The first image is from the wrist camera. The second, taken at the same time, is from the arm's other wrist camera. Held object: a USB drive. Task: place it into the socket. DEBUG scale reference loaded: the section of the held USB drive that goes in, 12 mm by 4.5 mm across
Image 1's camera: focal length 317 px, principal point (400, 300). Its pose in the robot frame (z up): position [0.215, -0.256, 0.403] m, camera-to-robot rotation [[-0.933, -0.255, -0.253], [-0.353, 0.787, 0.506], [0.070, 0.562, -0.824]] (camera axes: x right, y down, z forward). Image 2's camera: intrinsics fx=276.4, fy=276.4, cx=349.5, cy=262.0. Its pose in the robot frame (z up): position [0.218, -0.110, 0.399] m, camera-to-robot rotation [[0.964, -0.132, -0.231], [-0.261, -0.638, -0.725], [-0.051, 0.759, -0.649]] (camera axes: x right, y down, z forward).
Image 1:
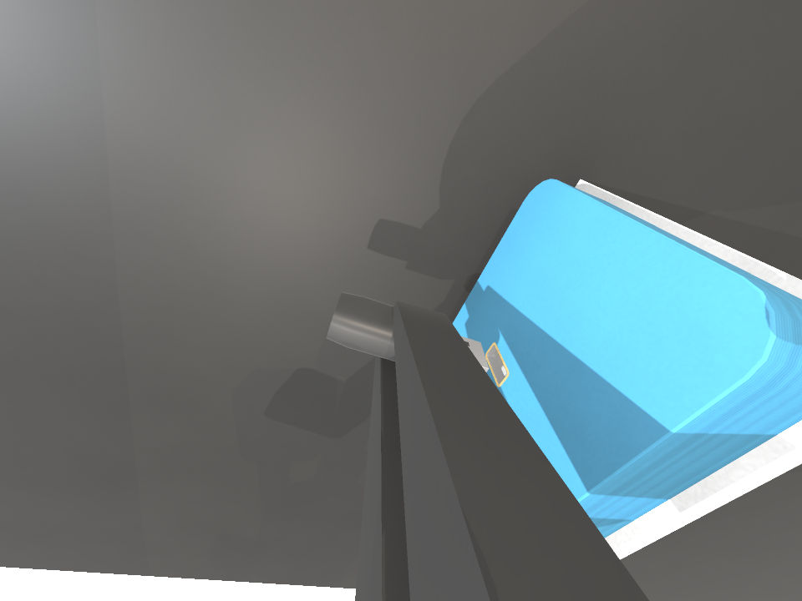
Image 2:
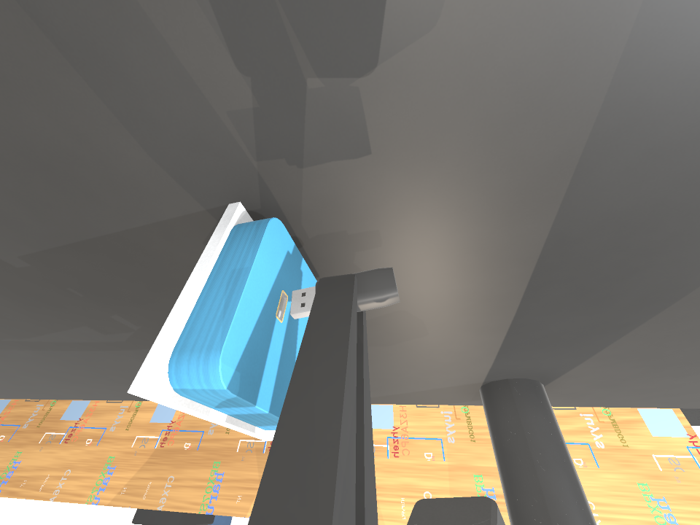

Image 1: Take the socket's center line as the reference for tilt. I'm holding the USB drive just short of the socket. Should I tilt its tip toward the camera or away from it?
Away from the camera.

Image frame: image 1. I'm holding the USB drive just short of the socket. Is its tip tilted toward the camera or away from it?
Toward the camera.

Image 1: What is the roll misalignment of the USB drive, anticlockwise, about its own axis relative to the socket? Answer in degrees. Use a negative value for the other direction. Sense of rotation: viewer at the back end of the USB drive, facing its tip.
2

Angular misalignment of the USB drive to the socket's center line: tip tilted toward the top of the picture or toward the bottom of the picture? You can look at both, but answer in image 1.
down

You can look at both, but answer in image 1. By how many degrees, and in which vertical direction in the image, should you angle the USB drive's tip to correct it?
4° up

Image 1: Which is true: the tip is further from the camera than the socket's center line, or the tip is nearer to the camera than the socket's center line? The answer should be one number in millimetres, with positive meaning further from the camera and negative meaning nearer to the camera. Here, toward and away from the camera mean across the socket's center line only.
0.0
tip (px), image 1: (481, 360)
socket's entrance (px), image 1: (496, 363)
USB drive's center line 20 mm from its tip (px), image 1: (419, 340)
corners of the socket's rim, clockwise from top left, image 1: (494, 344), (507, 373), (499, 385), (486, 355)
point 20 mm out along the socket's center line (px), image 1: (436, 349)
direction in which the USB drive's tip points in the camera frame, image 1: [0.94, 0.31, 0.17]
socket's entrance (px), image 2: (282, 306)
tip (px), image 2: (293, 304)
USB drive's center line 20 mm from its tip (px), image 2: (337, 296)
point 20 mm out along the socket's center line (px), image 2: (325, 301)
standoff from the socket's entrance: 5.2 mm
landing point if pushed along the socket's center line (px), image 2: (282, 306)
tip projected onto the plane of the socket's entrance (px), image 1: (496, 363)

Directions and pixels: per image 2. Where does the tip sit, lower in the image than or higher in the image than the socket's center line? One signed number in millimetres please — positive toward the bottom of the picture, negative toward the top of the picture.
0.0

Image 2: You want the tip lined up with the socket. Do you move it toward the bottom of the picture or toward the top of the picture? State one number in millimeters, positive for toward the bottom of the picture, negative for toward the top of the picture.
0.0
